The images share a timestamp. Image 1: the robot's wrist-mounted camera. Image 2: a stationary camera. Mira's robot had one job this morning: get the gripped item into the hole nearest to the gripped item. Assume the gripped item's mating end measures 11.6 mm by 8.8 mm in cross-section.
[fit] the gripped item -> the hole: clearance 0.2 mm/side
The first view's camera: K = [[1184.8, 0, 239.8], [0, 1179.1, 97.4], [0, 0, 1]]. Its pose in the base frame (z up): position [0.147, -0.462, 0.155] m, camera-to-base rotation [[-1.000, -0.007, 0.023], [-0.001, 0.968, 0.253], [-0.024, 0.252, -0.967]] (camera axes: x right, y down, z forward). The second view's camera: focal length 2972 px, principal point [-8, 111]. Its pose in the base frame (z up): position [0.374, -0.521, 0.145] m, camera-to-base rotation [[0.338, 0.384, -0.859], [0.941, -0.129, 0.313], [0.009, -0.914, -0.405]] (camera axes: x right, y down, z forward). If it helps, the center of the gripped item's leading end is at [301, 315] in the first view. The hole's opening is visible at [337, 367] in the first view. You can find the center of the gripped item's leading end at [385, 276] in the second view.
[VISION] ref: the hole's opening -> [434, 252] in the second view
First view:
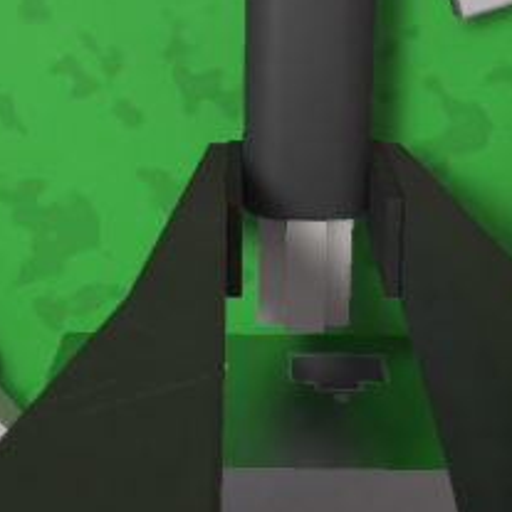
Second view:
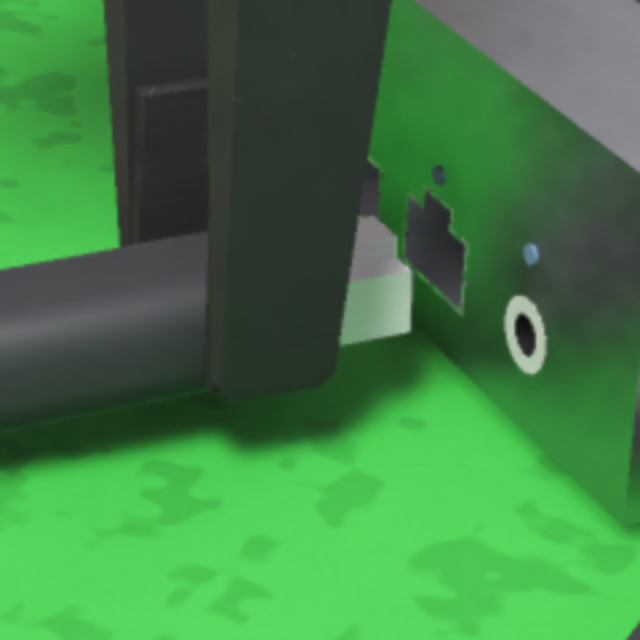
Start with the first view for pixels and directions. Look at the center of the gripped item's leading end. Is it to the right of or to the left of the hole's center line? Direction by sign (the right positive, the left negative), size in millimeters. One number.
-4.9
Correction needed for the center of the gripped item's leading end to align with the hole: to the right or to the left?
Right
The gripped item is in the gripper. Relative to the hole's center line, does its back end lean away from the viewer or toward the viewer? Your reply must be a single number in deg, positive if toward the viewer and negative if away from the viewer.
-2.1
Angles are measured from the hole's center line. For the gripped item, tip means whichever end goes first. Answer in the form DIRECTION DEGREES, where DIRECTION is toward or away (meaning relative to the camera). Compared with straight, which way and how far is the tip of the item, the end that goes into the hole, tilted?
toward 2.1
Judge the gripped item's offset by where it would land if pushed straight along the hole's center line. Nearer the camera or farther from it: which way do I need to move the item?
Farther from it.
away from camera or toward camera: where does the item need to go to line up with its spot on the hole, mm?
away from camera, 1.2 mm
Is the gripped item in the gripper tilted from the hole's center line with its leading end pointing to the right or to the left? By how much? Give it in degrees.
0.6° left
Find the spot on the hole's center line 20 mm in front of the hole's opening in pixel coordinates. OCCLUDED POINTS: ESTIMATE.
[340, 227]
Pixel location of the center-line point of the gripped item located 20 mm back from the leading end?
[305, 168]
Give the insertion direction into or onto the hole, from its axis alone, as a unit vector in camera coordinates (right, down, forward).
[0.00, 0.97, 0.25]
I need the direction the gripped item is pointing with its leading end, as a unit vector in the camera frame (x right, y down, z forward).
[-0.01, 0.98, 0.22]
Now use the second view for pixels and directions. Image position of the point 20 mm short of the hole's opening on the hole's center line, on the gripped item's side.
[252, 281]
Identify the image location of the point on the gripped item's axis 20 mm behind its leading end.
[197, 312]
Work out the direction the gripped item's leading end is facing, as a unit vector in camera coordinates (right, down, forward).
[0.94, -0.16, 0.29]
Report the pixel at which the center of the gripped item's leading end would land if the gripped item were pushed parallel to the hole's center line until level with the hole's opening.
[458, 264]
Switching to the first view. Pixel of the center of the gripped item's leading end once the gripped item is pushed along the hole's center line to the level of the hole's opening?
[300, 370]
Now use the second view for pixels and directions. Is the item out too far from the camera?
No
